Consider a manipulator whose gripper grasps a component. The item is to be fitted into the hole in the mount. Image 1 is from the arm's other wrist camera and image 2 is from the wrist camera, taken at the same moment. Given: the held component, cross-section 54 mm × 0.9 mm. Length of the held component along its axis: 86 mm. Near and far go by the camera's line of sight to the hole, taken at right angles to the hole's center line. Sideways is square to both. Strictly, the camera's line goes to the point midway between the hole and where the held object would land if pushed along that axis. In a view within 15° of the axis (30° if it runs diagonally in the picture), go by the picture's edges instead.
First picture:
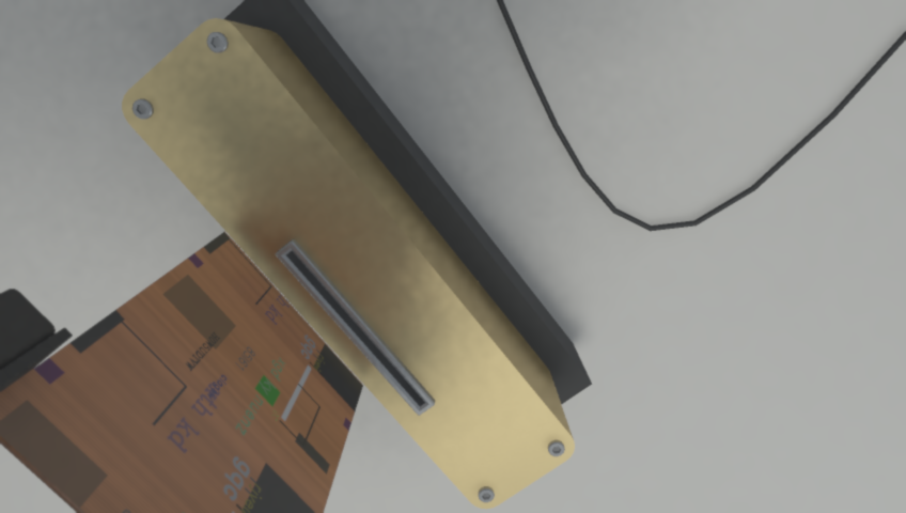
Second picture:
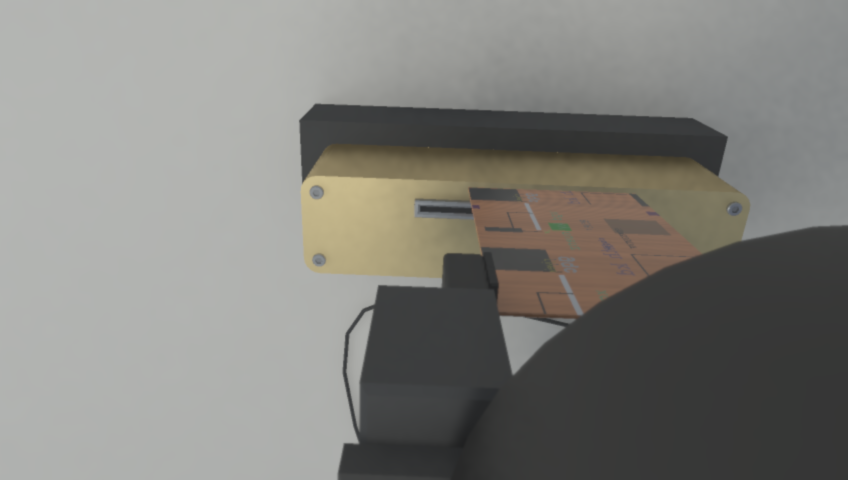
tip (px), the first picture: (295, 311)
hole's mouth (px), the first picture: (357, 332)
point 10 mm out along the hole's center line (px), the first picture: (352, 348)
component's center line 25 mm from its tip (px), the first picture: (266, 354)
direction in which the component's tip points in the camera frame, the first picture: [0.03, -0.30, 0.95]
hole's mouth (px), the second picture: (503, 212)
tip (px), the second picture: (551, 191)
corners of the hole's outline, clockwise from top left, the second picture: (420, 206), (586, 213), (585, 219), (420, 212)
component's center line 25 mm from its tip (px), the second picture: (567, 216)
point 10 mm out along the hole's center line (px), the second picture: (506, 224)
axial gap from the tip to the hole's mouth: 1 mm
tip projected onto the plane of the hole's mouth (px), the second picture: (550, 190)
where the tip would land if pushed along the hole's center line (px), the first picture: (296, 309)

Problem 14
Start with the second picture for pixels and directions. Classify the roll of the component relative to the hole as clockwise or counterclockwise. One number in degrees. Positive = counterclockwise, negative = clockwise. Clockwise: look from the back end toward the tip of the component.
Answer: 0

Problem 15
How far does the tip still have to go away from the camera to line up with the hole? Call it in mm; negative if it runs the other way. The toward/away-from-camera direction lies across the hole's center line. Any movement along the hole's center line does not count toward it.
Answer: 1

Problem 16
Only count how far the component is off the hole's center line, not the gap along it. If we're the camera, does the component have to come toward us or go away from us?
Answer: away from us

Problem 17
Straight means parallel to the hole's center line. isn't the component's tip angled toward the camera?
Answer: no

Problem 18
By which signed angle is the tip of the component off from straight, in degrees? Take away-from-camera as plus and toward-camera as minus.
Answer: +2°

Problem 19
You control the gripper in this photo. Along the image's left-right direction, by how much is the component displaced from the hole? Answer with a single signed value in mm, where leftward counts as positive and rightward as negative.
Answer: -17 mm

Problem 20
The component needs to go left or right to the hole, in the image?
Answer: Left

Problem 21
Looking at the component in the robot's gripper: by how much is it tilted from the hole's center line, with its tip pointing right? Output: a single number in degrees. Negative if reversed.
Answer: -1
